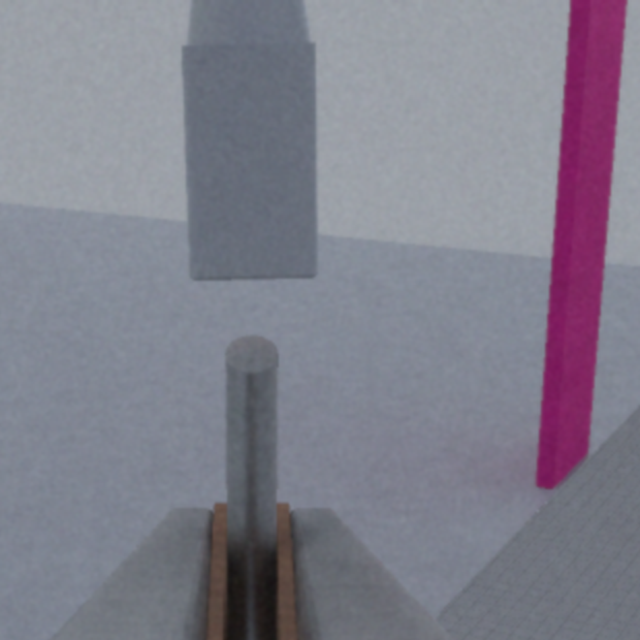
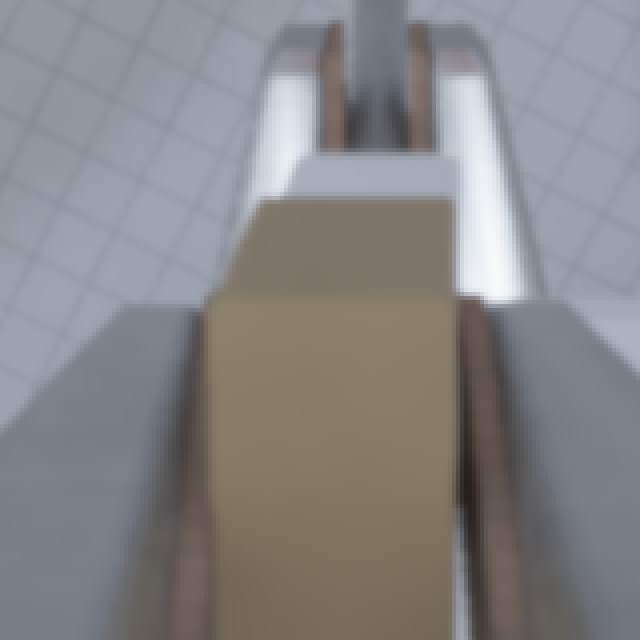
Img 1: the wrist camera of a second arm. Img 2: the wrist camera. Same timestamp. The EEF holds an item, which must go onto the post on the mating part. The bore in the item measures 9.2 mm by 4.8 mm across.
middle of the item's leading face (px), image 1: [253, 269]
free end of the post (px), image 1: [251, 353]
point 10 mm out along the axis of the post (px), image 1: [251, 227]
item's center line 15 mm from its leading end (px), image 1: [249, 66]
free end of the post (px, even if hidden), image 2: [375, 275]
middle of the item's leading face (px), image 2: [377, 275]
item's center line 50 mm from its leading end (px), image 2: [341, 491]
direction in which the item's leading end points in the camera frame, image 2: [0.02, -0.25, 0.97]
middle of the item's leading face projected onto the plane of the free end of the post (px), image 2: [378, 239]
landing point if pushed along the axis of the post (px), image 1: [253, 343]
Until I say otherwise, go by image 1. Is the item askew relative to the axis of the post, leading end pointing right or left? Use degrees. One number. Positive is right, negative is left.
1
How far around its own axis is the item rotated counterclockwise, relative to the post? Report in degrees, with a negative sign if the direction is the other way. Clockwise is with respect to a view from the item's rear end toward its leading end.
0
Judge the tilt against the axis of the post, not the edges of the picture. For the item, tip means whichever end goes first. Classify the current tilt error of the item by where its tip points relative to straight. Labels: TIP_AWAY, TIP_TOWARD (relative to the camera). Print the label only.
TIP_TOWARD
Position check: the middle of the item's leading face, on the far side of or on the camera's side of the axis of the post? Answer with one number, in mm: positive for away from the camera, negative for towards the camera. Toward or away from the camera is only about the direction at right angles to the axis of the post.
2.2
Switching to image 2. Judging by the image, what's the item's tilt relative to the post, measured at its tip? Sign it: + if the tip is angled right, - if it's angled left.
2°
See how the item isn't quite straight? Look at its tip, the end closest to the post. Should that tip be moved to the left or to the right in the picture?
Left
